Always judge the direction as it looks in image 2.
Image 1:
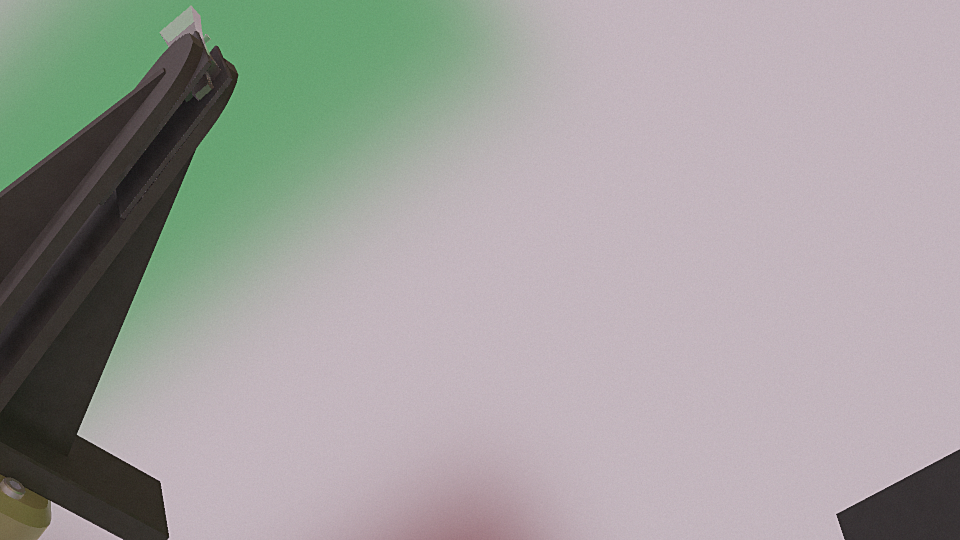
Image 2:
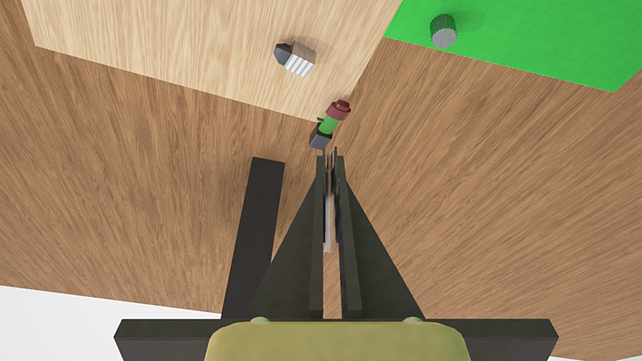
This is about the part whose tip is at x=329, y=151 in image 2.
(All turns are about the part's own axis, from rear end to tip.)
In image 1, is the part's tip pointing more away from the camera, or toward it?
Toward

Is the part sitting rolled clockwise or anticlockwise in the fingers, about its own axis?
Clockwise

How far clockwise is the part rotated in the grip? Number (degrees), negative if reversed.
12
